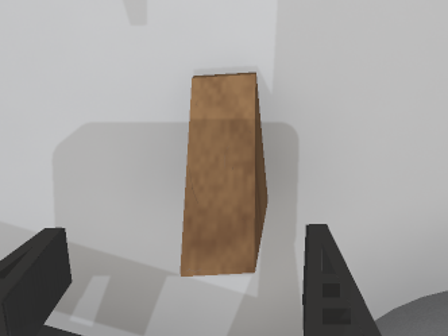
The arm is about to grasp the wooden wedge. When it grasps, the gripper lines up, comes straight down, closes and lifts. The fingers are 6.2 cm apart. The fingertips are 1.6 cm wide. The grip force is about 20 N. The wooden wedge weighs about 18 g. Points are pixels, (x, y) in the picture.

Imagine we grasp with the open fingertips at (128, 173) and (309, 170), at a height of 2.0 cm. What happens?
It's held firmly, and lifts cleanly.
